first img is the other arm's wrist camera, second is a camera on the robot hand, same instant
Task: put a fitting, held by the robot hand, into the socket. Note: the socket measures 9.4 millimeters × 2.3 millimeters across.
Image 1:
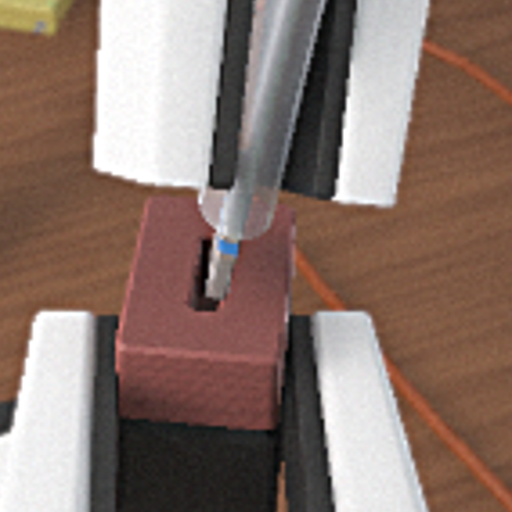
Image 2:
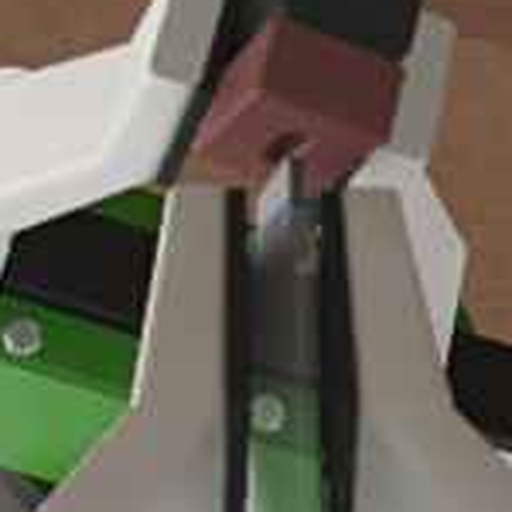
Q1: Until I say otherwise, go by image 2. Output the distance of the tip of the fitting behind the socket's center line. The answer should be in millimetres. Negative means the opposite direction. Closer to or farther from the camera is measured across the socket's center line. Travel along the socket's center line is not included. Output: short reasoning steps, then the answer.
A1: Image 2: leading end at (280, 178), socket at (286, 148)
Image 1: leading end at (218, 275), socket at (209, 271)
Let g be the gap along the axis, d the offset away from image 2's camera, and s the offset to the right in image 2
s ≈ 0.2 mm
In image 2 it looks 2.8 mm out along the axis: 0.93 g + 0.36 d = 2.8
In image 1 it looks -0.3 mm out along the axis: 0.77 g - 0.63 d + 0.1 s = -0.3
Solving: g = 1.9 mm, d = 2.8 mm
Answer: 2.8

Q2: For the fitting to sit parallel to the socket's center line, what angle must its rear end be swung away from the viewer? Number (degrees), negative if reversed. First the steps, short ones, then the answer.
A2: If it were straight, the fitting would be seen about 70° from end-on
It's seen about 60° from end-on
Its rear end leans 70 - 60 = 10° toward the viewer, so its leading end points away from the viewer
Answer: 10

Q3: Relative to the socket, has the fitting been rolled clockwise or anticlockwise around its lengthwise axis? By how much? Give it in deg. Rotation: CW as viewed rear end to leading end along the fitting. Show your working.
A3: Across its leading end, its midline runs from (272, 177) to (288, 179)
Matched to the socket, that would run from (272, 177) to (288, 180)
So it's rolled about 1° anticlockwise
Answer: anticlockwise, 1 deg

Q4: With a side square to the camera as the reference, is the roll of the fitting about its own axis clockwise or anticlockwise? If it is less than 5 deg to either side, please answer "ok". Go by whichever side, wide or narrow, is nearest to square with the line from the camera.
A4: clockwise

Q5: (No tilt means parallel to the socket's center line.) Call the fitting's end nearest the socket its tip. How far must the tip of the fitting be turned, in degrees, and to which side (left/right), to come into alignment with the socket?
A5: 14 degrees, right

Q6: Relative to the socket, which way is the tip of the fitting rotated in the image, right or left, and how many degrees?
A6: Left, 14 degrees

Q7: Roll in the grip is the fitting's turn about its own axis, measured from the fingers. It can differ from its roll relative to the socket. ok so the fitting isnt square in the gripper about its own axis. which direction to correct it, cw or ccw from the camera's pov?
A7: ccw

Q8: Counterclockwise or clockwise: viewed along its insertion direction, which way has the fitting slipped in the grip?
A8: It has slipped clockwise in the grip.
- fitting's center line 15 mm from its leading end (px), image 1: (261, 107)
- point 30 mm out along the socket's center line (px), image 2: (197, 474)
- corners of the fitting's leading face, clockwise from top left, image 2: (288, 155), (304, 158), (273, 200), (258, 198)
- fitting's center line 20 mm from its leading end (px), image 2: (283, 384)
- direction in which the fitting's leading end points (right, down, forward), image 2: [0.00, -0.78, 0.63]
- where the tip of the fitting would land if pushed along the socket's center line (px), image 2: (285, 160)
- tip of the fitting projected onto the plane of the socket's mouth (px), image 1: (218, 292)

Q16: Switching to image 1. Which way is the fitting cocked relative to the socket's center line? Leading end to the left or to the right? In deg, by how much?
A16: left, 12 deg

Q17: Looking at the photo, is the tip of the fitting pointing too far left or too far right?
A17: It's pointing too far left.
